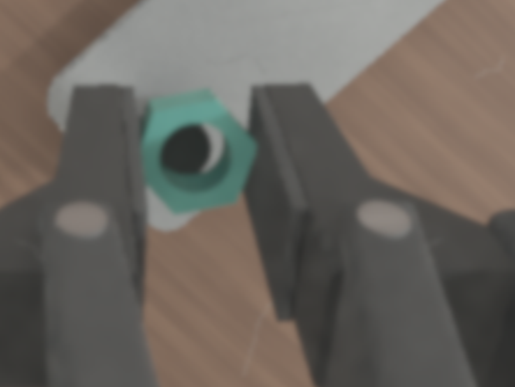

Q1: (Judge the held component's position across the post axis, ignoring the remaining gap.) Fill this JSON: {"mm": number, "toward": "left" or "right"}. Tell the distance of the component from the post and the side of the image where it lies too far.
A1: {"mm": 0.7, "toward": "right"}

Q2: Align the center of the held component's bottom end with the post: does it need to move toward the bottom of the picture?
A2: yes

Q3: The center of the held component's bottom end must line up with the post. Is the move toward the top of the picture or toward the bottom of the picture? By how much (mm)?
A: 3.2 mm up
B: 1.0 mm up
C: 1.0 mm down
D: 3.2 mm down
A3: C

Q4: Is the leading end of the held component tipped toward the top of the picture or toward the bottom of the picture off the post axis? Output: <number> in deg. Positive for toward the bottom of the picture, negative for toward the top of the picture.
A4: -5
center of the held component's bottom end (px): [188, 142]
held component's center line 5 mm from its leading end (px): [193, 153]
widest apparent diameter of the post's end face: 61 px
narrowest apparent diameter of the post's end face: 60 px
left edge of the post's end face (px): [150, 149]
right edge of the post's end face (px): [212, 149]
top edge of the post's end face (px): [181, 118]
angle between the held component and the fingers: 19 deg
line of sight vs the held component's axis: 17 deg

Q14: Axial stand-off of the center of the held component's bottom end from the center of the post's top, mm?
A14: Unclear from nearly end-on: probably 0 to 12 mm. A look from the side would help.
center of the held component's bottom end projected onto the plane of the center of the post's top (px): [187, 141]
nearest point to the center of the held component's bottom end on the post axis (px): [182, 150]
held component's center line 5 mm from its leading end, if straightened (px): [193, 150]
